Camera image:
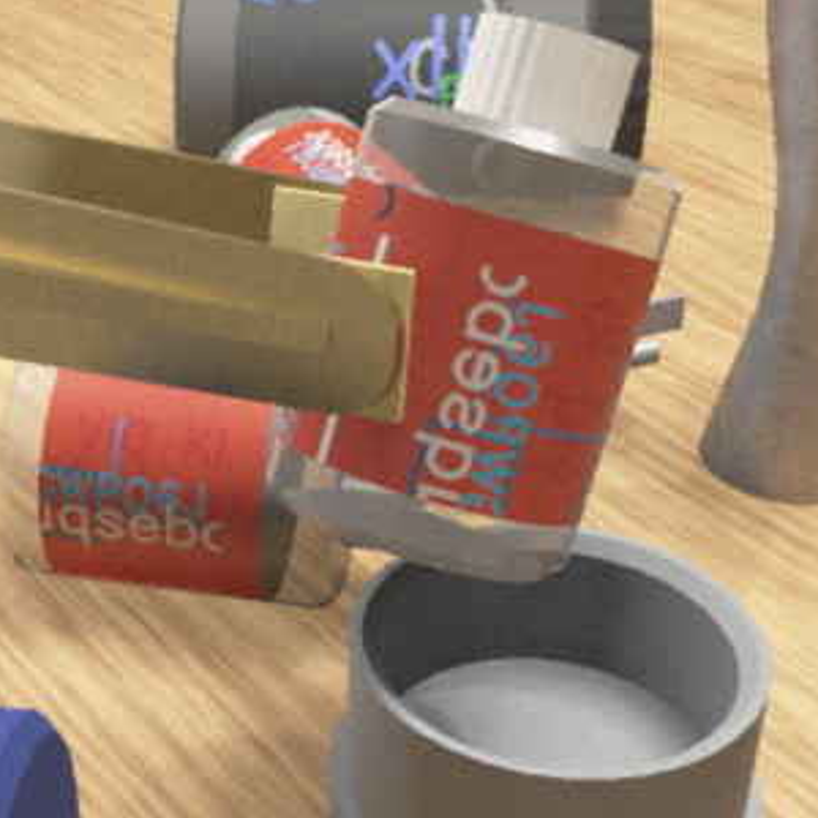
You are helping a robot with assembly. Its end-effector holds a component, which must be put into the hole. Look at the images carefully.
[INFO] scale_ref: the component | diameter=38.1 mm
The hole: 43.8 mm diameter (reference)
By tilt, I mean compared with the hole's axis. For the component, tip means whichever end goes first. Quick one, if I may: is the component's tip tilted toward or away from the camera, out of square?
Toward
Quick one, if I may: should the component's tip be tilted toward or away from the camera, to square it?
Away
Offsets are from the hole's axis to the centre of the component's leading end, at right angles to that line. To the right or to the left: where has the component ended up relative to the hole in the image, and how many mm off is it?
To the left, 18.8 mm
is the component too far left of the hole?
yes
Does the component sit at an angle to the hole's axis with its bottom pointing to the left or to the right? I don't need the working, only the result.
Left
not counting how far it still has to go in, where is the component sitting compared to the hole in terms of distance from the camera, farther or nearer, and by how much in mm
farther, 4.8 mm
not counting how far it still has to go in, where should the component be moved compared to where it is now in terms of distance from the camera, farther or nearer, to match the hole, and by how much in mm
nearer, 4.8 mm
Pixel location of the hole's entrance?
[557, 638]
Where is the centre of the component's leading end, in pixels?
[411, 532]
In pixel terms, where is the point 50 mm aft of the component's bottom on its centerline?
[530, 133]
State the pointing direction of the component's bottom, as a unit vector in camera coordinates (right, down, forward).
[-0.27, 0.95, 0.16]
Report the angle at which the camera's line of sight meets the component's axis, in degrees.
79°
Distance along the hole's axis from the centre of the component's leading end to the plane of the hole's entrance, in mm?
10.2 mm
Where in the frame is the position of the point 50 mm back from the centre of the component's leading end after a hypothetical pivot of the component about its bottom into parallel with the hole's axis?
[433, 147]
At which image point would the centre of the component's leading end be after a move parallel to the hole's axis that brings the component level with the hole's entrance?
[407, 599]
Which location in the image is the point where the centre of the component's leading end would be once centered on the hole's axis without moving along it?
[565, 569]
